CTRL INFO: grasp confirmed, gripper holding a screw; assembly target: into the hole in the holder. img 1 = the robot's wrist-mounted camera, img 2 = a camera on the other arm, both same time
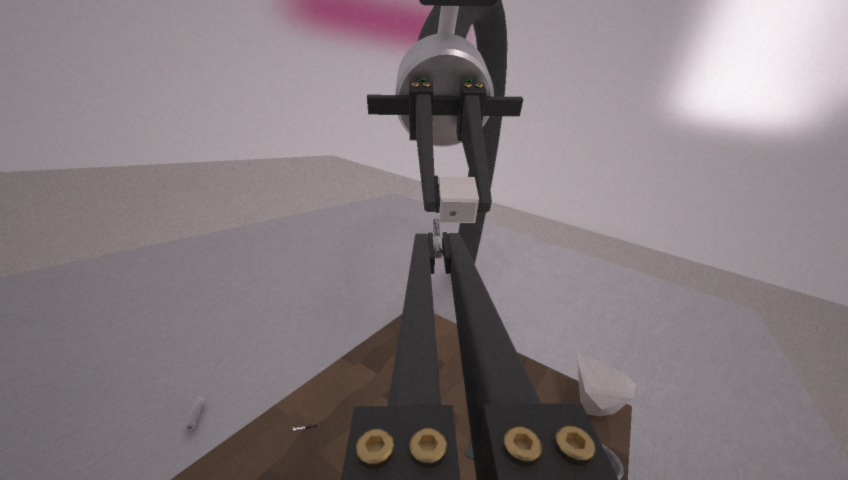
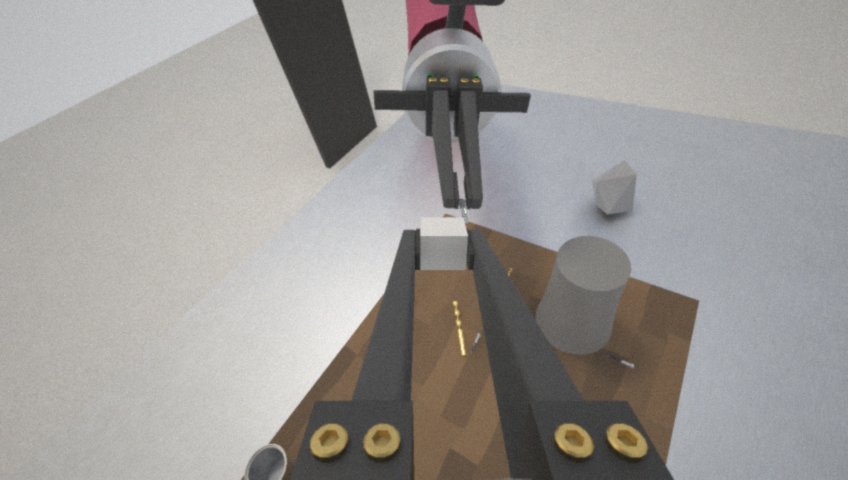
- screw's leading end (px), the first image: (436, 220)
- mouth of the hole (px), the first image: (452, 214)
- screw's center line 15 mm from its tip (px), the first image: (437, 241)
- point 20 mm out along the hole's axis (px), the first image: (455, 241)
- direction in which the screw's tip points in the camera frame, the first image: [-0.01, -0.69, 0.73]
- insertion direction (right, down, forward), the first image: [-0.01, -0.70, 0.72]
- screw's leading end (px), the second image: (465, 220)
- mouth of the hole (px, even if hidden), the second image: (447, 234)
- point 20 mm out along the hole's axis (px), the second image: (445, 217)
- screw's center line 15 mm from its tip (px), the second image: (463, 208)
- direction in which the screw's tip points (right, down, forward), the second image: [0.00, 0.46, -0.89]
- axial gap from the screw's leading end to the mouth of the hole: 8.5 mm
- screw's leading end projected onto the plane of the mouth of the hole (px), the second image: (467, 228)
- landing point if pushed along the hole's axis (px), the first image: (435, 209)

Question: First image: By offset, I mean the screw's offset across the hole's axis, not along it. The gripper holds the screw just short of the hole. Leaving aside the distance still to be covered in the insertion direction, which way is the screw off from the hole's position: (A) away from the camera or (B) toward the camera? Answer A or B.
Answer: B

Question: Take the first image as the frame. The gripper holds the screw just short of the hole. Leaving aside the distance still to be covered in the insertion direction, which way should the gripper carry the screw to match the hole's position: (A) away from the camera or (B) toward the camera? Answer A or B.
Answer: A

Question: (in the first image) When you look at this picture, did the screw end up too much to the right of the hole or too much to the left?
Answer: left

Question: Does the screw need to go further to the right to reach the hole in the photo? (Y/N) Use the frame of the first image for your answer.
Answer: Y

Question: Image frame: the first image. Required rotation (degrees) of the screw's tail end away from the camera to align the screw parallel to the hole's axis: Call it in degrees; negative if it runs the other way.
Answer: 1
